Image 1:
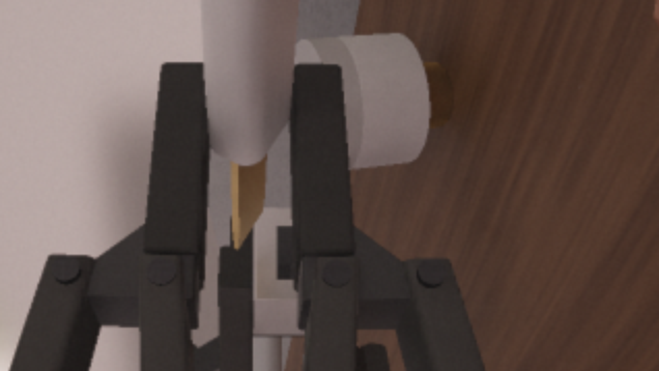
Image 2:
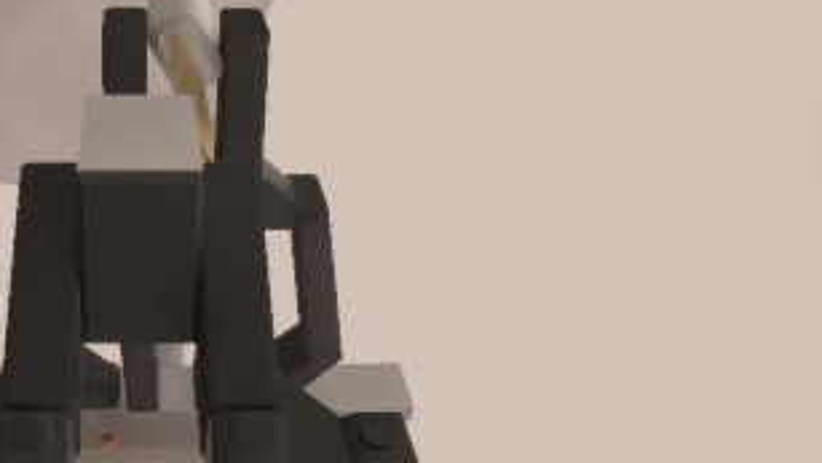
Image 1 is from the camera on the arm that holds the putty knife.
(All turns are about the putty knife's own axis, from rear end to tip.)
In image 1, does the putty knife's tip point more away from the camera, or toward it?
Away

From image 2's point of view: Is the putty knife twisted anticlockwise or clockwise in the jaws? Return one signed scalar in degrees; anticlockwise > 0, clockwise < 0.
29
